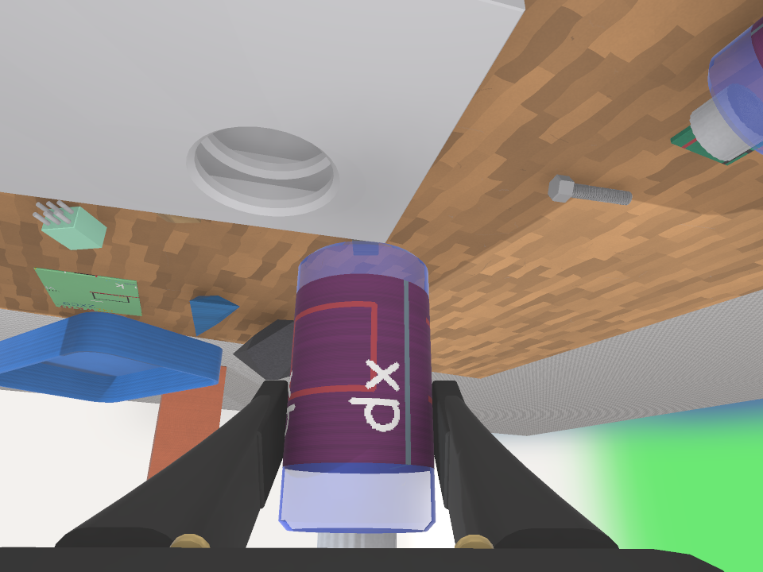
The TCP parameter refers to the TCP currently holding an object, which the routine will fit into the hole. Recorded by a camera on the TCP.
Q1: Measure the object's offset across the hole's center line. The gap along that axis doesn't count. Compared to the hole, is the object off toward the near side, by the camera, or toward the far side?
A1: Toward the far side, 1.8 mm.
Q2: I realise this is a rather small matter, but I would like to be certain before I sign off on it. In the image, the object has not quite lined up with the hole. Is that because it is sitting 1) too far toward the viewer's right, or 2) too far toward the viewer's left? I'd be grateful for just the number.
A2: 1
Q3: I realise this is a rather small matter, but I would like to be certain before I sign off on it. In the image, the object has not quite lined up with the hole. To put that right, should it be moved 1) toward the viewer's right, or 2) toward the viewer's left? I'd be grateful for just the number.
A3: 2
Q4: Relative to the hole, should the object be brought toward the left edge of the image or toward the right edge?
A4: It should be brought toward the left edge.
